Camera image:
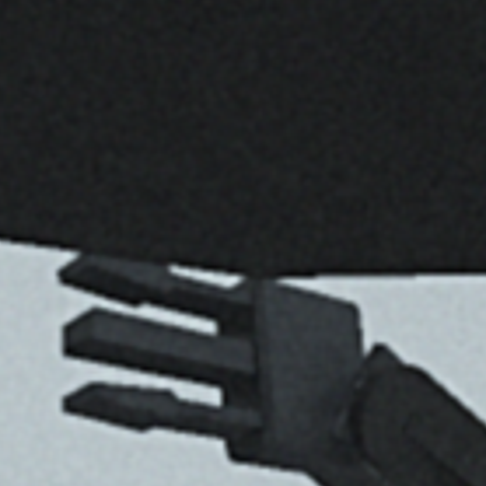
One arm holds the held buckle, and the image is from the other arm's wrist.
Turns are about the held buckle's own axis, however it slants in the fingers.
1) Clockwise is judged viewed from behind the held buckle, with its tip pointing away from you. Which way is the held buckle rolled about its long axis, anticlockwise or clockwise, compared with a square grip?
Clockwise
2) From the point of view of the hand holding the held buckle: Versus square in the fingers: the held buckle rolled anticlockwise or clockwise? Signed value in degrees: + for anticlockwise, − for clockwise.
-27
